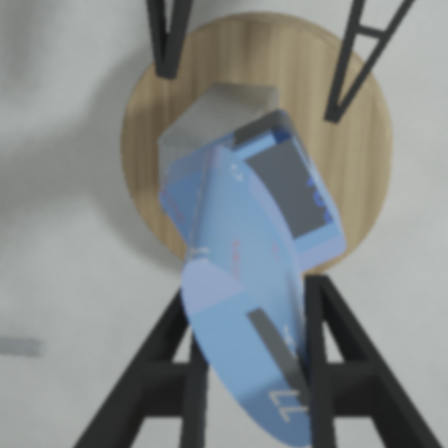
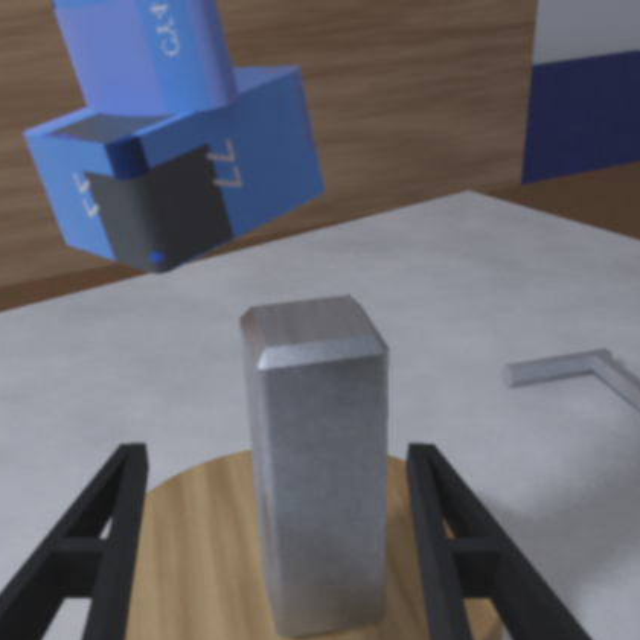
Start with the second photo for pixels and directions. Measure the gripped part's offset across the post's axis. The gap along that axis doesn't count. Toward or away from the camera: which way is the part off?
Toward the camera
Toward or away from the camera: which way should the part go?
Away from the camera
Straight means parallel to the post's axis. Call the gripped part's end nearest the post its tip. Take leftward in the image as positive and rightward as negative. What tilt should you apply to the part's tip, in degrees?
10°
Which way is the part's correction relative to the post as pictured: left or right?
Right
